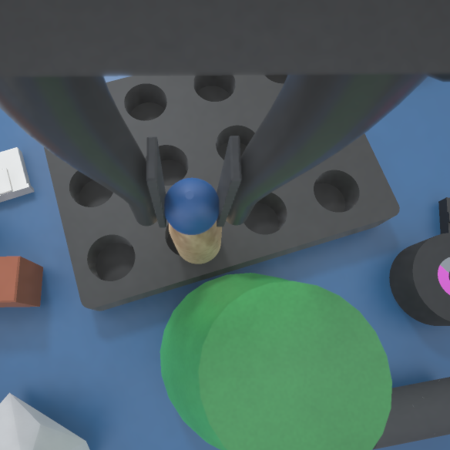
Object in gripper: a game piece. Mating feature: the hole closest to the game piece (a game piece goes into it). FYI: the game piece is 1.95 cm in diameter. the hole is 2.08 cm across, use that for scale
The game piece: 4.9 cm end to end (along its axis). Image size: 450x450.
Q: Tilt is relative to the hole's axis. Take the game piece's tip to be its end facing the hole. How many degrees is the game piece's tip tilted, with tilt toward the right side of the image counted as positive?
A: 5°
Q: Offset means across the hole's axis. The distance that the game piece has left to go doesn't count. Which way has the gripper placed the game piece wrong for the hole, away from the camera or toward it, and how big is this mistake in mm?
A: Toward the camera, 3.5 mm.
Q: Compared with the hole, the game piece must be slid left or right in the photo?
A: Left
